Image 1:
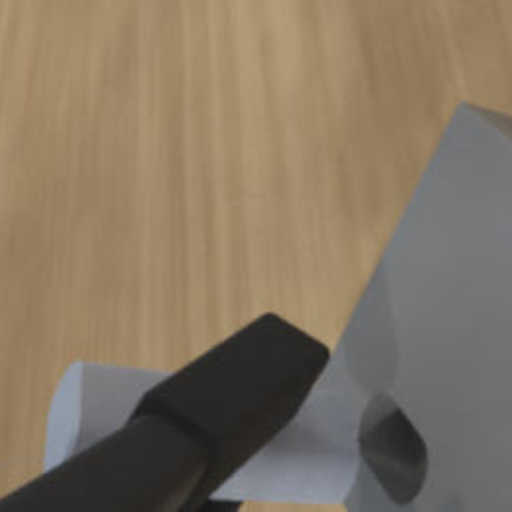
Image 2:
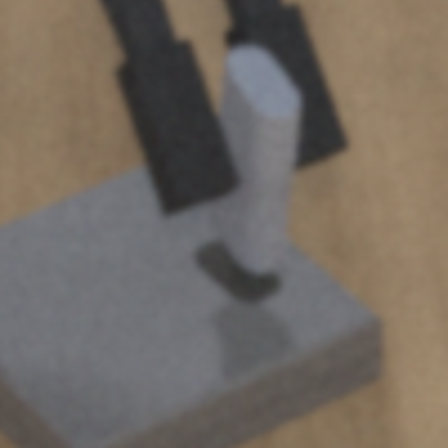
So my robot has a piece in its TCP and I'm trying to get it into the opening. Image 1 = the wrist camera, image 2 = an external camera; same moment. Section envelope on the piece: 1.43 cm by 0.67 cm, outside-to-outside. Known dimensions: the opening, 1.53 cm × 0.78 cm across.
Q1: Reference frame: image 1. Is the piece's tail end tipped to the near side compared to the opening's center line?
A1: no
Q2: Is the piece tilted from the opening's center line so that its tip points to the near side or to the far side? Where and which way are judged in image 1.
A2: near side
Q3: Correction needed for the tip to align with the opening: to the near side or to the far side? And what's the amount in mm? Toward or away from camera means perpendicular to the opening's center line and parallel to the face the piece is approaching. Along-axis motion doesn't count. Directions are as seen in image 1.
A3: 1.6 mm to the near side
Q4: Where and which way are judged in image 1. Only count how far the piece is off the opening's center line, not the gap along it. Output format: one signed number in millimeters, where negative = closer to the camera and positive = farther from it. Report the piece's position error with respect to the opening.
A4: 1.6
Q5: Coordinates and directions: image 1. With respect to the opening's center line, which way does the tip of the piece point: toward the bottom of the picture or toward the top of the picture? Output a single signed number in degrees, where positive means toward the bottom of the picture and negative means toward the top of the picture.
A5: 5.0
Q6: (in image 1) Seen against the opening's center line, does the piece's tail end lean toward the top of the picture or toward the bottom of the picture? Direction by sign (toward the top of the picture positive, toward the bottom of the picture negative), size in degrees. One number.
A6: 5.0
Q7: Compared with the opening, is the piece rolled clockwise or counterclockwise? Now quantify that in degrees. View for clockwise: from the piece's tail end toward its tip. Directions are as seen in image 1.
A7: 6.2° clockwise
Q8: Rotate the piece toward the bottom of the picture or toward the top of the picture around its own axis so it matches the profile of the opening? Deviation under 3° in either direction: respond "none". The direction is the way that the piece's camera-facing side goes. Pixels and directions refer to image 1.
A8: up
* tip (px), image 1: [340, 446]
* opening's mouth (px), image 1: [391, 447]
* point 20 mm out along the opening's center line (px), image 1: [224, 450]
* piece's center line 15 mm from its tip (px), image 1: [203, 434]
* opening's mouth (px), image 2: [237, 270]
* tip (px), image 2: [246, 238]
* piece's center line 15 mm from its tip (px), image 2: [254, 154]
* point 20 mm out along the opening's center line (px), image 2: [232, 146]
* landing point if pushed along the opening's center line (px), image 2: [247, 273]
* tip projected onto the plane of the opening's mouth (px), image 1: [383, 445]
